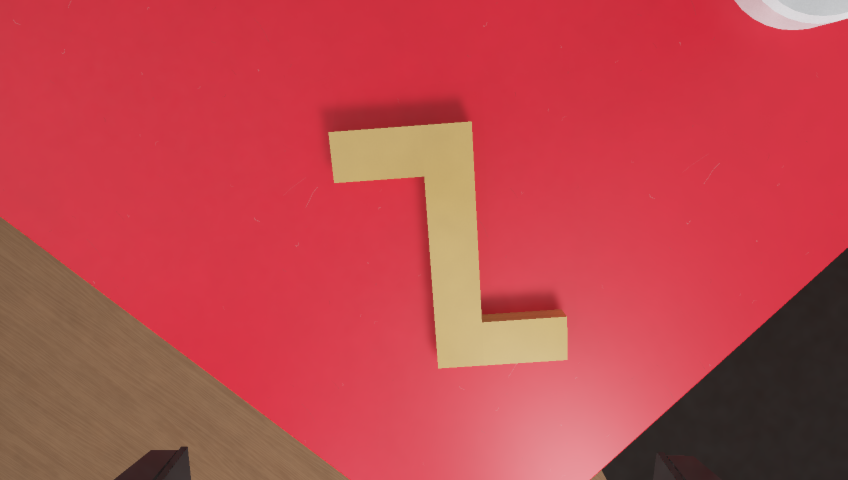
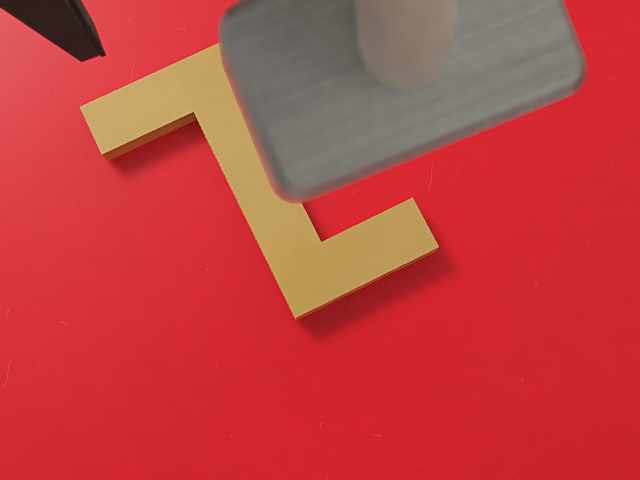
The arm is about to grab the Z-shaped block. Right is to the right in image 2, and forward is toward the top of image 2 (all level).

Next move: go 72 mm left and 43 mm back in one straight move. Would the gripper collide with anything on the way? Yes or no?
No
